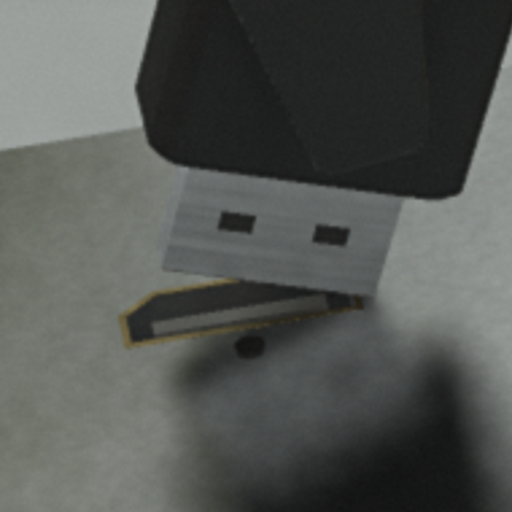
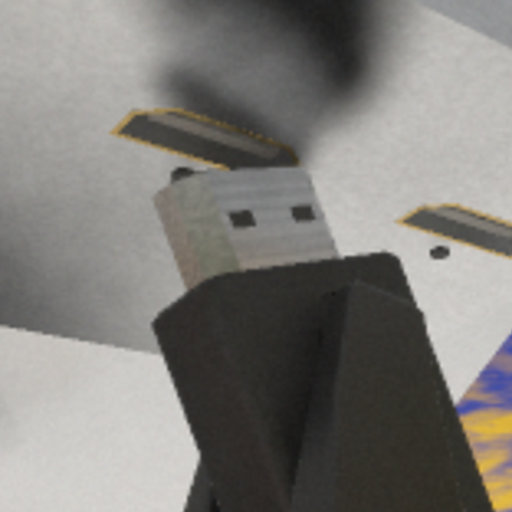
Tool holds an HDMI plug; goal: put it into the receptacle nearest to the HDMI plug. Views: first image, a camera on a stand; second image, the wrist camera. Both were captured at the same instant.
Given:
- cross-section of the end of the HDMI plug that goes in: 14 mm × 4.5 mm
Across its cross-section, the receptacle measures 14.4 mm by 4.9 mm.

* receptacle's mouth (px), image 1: (238, 303)
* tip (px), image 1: (262, 266)
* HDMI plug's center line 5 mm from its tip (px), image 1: (281, 200)
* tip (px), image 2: (239, 178)
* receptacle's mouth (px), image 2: (216, 144)
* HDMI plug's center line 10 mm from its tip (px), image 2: (282, 294)
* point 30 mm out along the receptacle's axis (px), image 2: (237, 509)
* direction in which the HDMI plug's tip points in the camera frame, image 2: [-0.35, -0.94, 0.02]
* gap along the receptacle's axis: 2 mm
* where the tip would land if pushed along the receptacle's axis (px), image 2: (237, 151)
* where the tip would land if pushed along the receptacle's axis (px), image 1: (266, 298)
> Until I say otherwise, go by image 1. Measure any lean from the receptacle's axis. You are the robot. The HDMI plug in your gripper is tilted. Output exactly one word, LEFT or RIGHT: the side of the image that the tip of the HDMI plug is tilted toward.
LEFT
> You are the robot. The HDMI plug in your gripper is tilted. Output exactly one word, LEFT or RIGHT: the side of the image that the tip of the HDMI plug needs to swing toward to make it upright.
RIGHT
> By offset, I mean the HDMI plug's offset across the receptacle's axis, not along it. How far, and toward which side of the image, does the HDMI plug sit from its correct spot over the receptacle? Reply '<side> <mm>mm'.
right 2mm
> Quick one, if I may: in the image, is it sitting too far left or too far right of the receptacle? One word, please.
right
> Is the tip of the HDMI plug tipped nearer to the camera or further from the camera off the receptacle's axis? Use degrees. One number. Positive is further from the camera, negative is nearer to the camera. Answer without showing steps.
-2
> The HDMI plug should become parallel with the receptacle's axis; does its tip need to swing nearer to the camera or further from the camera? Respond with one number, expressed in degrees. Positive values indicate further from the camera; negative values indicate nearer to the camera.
+2
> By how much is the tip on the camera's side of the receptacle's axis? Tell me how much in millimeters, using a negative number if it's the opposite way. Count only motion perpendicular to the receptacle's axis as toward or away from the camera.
0
